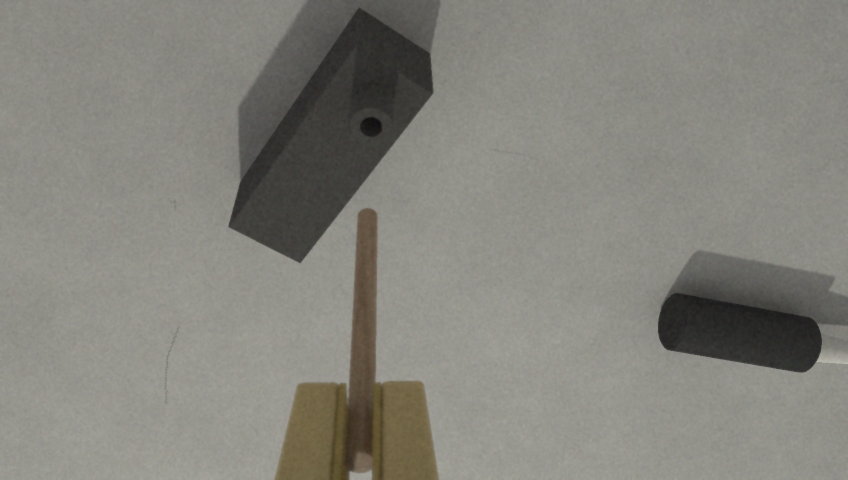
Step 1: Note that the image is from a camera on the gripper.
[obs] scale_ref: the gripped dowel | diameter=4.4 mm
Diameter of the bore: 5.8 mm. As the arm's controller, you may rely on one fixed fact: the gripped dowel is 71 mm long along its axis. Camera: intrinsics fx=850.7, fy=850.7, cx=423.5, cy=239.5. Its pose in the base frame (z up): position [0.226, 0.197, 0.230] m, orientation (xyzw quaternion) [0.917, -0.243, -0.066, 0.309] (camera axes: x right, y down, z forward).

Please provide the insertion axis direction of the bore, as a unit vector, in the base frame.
[0.00, 0.00, -1.00]
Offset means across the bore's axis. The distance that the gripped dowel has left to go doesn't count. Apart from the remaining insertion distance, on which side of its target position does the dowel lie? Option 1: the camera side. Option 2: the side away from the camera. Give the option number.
2
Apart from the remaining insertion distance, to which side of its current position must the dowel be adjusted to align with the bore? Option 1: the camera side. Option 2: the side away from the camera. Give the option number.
1
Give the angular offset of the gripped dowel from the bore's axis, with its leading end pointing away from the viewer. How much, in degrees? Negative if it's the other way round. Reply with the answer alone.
4
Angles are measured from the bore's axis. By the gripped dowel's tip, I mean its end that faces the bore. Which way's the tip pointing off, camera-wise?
Away from the camera.
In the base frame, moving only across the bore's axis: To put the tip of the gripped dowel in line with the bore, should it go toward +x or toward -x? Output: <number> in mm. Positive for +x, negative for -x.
0.3
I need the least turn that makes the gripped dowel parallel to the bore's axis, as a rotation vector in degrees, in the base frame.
[3, -2, 0]
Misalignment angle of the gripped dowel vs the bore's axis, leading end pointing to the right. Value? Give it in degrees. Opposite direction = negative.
0
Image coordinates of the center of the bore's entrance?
(371, 126)
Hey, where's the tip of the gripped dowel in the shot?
(367, 216)
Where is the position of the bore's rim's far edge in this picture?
(370, 136)
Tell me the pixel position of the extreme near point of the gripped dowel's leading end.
(368, 208)
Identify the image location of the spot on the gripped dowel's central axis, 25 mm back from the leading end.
(365, 283)
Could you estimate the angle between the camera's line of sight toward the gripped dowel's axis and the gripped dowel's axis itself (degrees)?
31 degrees
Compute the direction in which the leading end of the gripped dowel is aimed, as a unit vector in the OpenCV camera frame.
[-0.04, -0.54, 0.84]
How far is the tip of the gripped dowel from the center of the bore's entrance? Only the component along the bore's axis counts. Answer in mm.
38.8 mm
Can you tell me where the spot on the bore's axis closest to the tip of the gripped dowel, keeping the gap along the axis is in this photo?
(367, 214)
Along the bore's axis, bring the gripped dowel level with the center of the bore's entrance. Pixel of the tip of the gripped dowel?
(371, 129)
